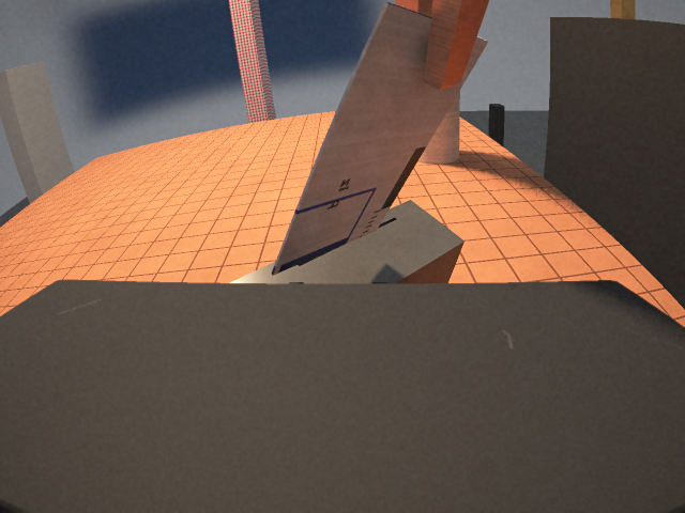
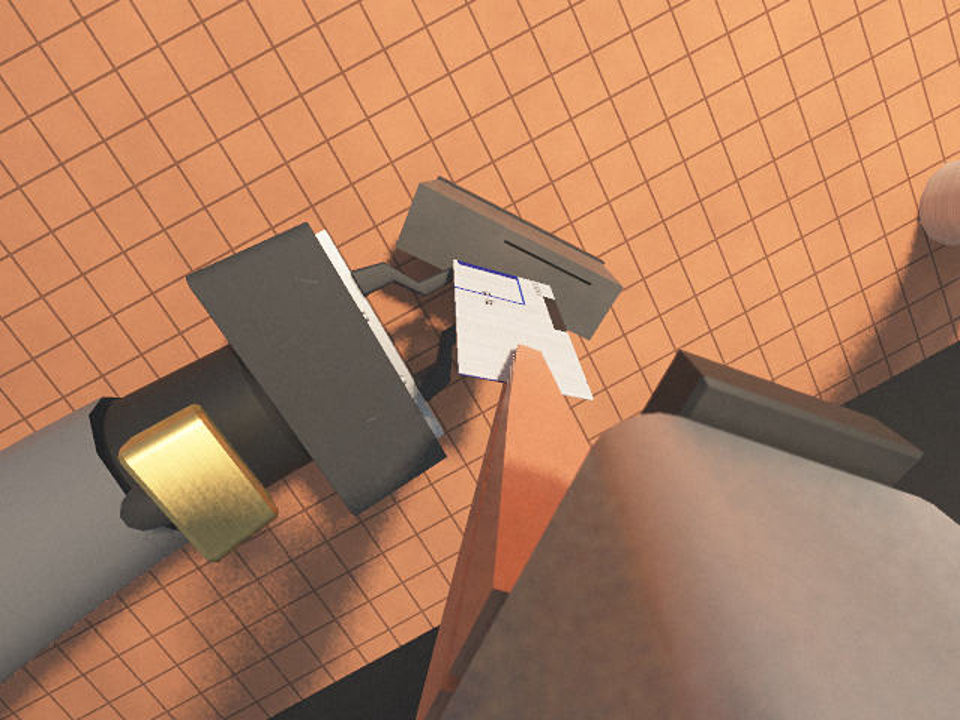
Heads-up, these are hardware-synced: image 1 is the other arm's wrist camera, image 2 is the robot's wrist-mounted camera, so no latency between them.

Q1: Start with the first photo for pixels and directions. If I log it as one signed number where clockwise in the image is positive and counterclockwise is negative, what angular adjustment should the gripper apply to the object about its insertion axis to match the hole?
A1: 7°

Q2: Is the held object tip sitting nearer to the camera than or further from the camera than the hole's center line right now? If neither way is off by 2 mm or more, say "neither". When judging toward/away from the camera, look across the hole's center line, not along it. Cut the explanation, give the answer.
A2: Nearer

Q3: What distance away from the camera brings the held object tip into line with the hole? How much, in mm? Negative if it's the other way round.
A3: 23.9

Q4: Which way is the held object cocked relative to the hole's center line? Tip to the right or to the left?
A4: Left

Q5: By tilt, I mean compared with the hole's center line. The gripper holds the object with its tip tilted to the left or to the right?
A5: The tip is tilted to the left.

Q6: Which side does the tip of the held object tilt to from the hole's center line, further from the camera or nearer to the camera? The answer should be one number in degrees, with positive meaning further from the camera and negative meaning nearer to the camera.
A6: -1

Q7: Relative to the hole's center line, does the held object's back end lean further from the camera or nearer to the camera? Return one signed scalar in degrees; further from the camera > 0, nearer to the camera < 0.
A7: 1

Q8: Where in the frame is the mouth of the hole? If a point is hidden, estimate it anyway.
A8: (350, 239)

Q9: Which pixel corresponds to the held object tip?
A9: (330, 249)

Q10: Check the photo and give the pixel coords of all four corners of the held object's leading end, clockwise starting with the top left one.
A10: (274, 272), (372, 230), (374, 232), (275, 274)

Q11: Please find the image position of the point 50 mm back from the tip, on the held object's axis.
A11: (390, 134)

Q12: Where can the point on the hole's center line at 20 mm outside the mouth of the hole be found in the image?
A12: (355, 203)

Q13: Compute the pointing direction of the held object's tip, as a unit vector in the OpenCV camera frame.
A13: [-0.37, 0.65, 0.66]

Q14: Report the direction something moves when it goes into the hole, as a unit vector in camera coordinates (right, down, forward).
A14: [-0.08, 0.70, 0.71]

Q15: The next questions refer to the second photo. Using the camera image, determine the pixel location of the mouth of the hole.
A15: (548, 263)

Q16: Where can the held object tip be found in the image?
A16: (502, 273)

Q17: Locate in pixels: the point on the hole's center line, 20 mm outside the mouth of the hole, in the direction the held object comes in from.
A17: (551, 271)

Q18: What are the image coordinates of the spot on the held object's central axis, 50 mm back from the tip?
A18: (515, 329)

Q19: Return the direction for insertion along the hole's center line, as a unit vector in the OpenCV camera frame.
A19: [0.04, -0.42, 0.91]

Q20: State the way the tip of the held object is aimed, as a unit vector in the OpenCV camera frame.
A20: [-0.10, -0.64, 0.76]

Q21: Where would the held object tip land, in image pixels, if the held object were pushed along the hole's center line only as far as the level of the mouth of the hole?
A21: (503, 266)

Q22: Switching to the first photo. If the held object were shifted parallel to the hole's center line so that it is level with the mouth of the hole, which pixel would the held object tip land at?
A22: (328, 278)

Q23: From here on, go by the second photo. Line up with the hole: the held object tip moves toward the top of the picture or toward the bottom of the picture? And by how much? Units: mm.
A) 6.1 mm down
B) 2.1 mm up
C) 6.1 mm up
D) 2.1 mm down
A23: B

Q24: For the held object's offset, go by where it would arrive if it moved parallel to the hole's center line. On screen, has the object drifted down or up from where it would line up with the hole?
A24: Down
